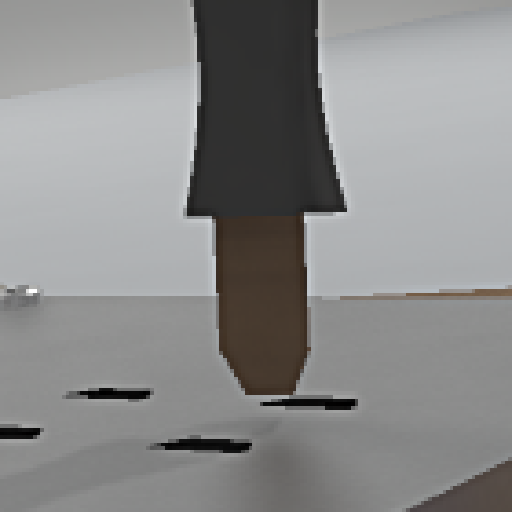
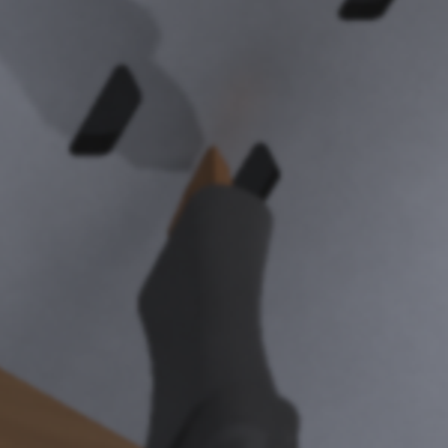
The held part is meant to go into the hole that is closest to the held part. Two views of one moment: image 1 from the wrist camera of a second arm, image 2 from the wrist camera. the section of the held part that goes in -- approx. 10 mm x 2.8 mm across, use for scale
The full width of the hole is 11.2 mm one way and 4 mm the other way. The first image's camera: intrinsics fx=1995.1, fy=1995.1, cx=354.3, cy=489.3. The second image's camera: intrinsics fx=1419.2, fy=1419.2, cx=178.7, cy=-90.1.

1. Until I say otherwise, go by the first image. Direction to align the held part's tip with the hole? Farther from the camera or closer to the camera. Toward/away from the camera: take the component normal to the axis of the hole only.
farther

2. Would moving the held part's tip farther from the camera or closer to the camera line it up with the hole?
farther

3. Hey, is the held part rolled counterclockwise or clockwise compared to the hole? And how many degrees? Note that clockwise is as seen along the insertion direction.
3° counterclockwise

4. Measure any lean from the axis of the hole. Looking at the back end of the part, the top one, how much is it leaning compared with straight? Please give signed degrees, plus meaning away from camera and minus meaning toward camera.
+6°

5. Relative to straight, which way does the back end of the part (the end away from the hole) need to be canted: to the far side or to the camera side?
Camera side

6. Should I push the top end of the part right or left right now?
Left

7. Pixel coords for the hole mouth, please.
[314, 402]

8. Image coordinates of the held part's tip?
[273, 394]

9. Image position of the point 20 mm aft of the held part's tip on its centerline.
[263, 172]

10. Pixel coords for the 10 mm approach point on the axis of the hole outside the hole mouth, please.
[301, 297]

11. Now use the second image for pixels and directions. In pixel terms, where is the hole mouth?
[246, 194]

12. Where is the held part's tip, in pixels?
[202, 173]

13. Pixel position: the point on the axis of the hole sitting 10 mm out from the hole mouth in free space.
[238, 242]

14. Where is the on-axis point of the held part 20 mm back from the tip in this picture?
[204, 288]

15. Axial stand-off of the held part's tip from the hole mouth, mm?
2.0 mm

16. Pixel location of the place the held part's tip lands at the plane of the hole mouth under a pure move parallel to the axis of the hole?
[204, 164]

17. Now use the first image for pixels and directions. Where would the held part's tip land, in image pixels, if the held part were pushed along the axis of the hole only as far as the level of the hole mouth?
[276, 415]

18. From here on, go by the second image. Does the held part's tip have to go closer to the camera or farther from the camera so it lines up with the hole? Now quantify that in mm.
2.1 mm farther

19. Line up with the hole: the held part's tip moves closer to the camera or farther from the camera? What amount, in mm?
2.1 mm farther

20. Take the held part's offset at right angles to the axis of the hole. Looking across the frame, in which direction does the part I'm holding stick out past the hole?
To the left.

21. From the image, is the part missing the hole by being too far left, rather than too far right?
Yes
